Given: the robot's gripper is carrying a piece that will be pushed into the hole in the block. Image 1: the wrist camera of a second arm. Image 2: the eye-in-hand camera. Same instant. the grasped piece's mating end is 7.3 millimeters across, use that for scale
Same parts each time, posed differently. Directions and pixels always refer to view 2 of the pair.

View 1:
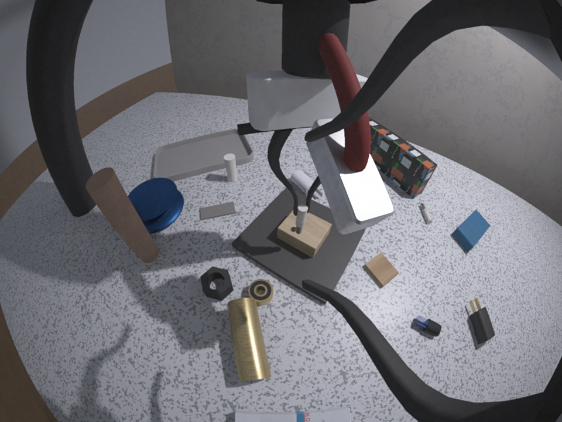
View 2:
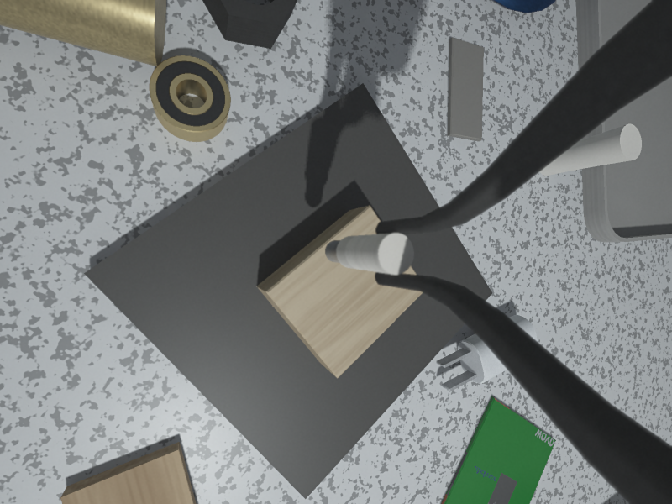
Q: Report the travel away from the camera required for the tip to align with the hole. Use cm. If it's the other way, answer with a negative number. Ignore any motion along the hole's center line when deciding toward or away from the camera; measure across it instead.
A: +1.2
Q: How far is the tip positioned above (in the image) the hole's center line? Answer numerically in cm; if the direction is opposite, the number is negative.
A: 0.0
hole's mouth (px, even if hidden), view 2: (353, 250)

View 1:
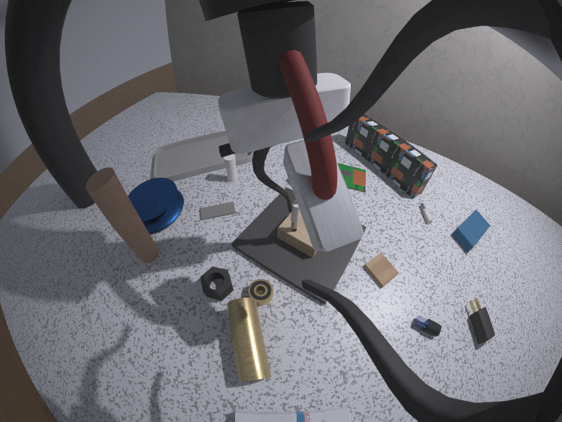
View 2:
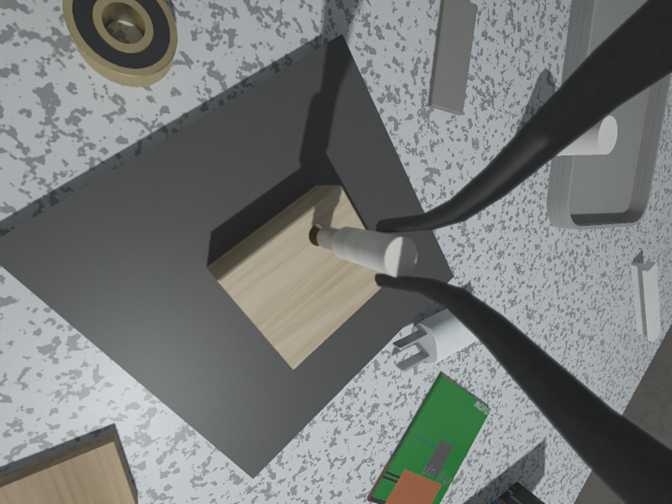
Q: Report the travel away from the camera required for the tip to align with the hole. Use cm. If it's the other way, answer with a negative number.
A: 0.0
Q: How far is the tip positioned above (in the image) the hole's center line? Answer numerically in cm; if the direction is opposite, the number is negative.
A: 0.0
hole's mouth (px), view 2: (318, 235)
